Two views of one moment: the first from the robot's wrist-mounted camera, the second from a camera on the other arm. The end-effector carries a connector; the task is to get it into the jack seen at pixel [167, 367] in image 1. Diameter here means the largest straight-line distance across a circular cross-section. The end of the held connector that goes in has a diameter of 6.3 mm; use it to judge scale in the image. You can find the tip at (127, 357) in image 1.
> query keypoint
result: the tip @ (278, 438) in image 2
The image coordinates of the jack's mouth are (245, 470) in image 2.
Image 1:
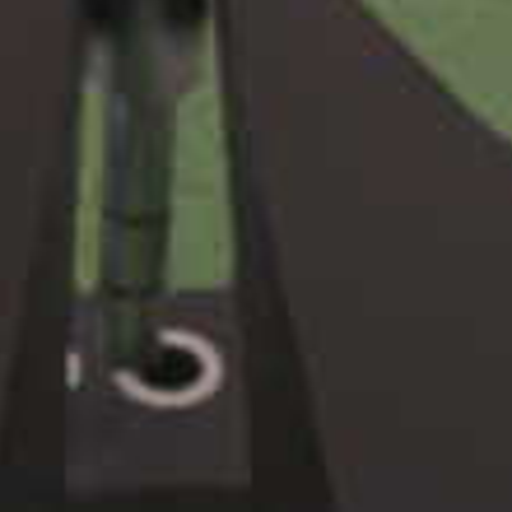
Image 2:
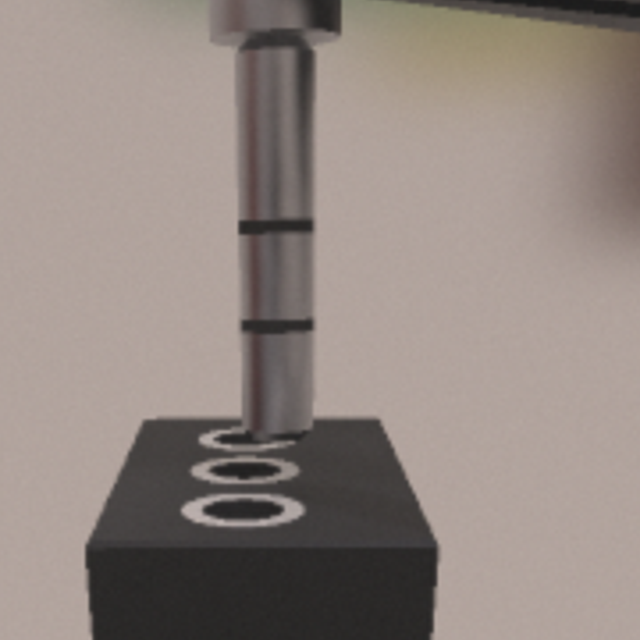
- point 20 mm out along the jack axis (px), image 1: (171, 190)
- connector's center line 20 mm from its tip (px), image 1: (137, 172)
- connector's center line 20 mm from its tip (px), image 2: (276, 185)
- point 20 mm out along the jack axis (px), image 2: (243, 235)
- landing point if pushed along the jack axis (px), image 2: (277, 480)
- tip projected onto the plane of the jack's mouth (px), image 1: (127, 390)
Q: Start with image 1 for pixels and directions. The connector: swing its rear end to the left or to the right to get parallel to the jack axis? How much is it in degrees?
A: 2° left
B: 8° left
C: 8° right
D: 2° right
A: A
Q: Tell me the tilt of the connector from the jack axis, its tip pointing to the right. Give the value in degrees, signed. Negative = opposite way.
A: -2
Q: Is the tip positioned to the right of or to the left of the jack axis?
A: left
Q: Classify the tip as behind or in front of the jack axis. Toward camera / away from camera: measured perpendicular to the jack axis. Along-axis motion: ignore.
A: in front
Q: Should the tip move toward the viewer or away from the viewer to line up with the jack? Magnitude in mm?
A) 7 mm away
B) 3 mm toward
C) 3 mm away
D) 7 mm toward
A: C
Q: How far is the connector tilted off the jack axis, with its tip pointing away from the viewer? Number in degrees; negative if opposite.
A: -1
